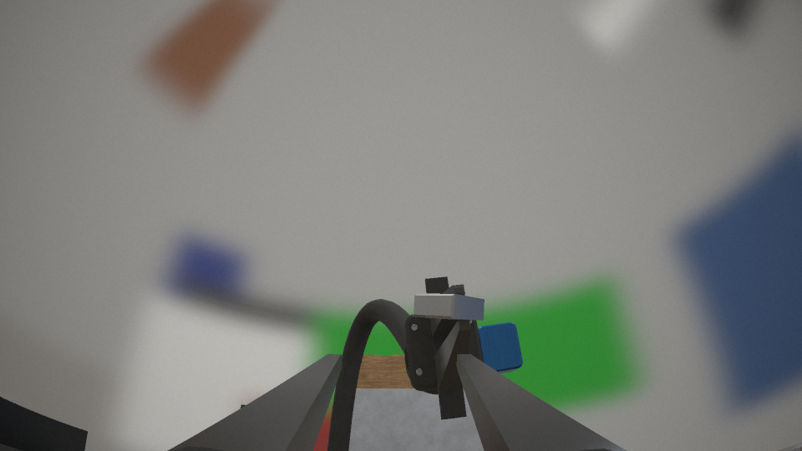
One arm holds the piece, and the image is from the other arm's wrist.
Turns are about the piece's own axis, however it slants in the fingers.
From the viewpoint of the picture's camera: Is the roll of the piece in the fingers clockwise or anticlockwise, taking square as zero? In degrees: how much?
clockwise, 17°
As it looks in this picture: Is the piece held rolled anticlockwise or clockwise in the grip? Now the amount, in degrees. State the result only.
clockwise, 17°
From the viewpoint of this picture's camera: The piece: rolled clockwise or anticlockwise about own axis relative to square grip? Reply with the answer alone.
clockwise
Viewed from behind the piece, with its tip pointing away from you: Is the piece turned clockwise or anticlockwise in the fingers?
anticlockwise
